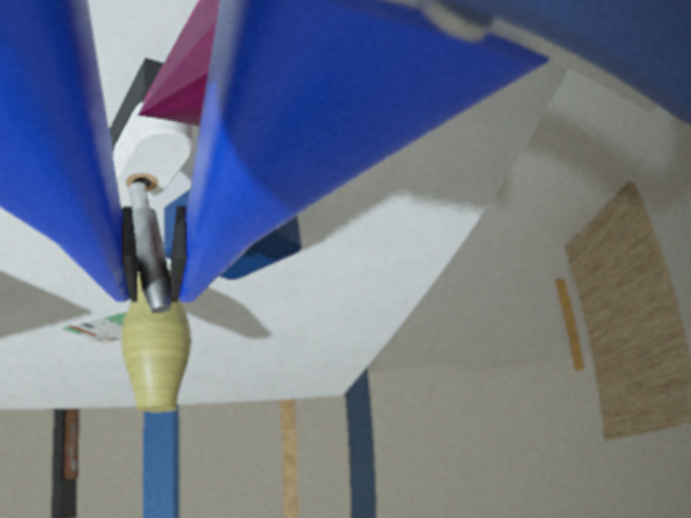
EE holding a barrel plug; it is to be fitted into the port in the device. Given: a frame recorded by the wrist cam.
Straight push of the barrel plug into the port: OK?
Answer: No. Tilt the barrel plug's tail end 10° left, pivoting on its tip. Move the barrel plug 1.7 mm right and 2.3 mm away from the camera. Then slide it straight in.
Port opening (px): (141, 182)
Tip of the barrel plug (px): (136, 186)
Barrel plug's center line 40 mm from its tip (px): (159, 303)
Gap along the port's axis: 3.1 mm
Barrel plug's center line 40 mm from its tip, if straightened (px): (134, 304)
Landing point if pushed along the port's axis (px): (136, 178)
